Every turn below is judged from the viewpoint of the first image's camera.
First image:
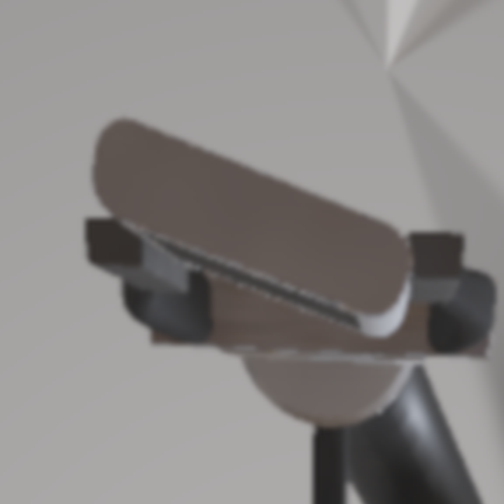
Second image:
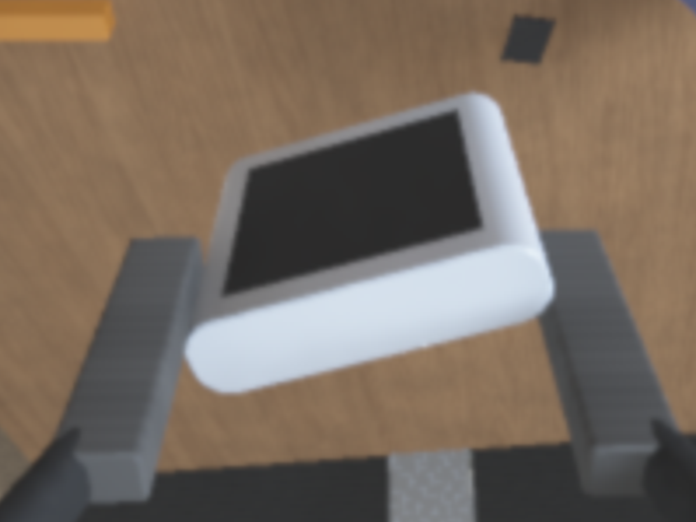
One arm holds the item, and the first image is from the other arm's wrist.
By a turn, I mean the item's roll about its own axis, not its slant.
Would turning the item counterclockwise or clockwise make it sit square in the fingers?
Counterclockwise
